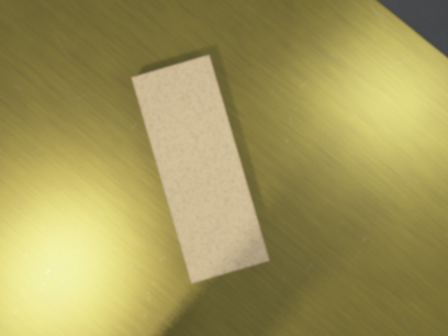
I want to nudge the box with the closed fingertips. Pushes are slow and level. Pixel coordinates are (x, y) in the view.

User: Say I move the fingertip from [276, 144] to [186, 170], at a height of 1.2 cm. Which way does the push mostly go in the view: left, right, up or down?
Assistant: left

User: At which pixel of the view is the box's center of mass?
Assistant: [200, 166]

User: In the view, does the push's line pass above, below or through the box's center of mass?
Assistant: Through it

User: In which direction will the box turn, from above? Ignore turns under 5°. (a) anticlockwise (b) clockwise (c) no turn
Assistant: c
